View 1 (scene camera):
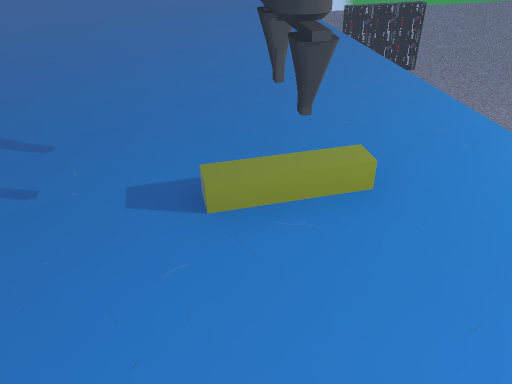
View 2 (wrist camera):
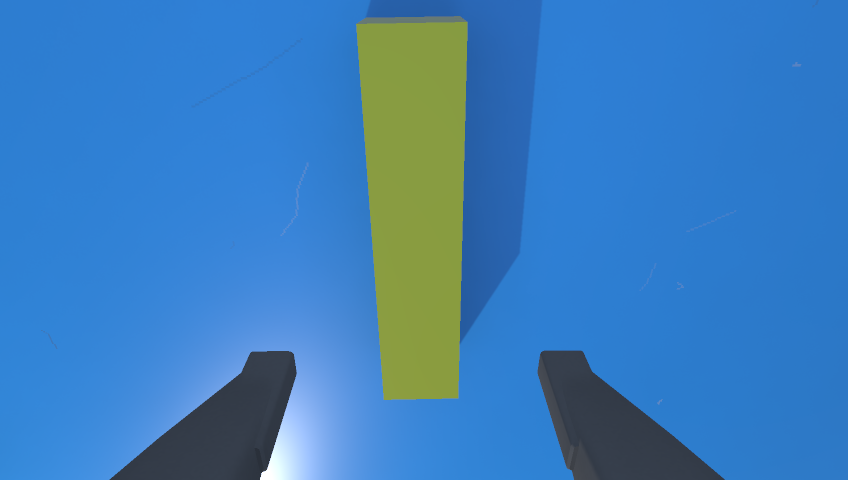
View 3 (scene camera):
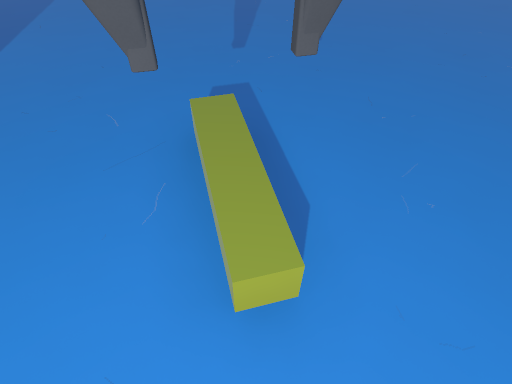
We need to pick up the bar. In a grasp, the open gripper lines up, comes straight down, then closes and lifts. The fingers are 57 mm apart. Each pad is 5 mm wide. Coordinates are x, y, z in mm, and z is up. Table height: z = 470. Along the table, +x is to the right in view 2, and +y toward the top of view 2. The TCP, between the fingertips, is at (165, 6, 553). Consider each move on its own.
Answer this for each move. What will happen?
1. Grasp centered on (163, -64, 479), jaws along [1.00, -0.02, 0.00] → It's held firmly, and lifts cleanly.
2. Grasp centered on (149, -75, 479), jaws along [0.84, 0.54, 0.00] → A finger hits the bar on the way in.
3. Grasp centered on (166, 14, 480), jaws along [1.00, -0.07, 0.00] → It's held firmly, and lifts cleanly.
